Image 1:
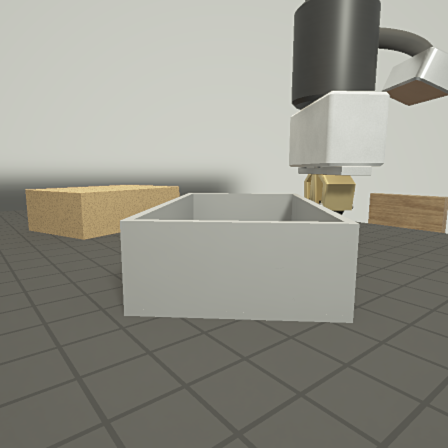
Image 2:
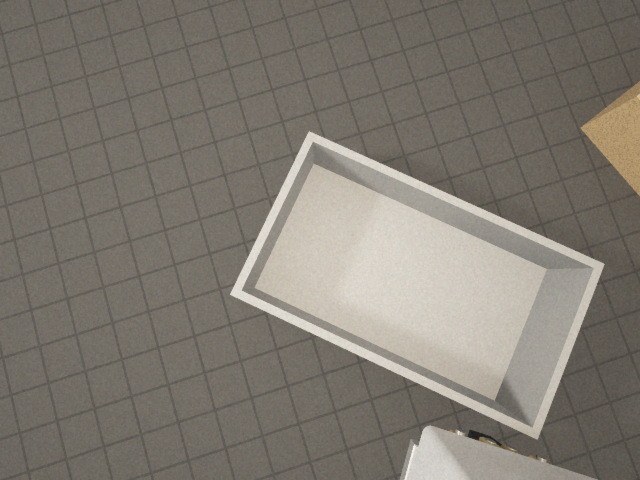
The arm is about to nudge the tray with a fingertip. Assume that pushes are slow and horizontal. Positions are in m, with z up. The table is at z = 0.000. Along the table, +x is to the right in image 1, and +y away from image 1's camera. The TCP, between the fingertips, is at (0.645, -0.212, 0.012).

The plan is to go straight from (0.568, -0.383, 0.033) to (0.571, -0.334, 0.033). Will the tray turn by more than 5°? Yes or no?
No
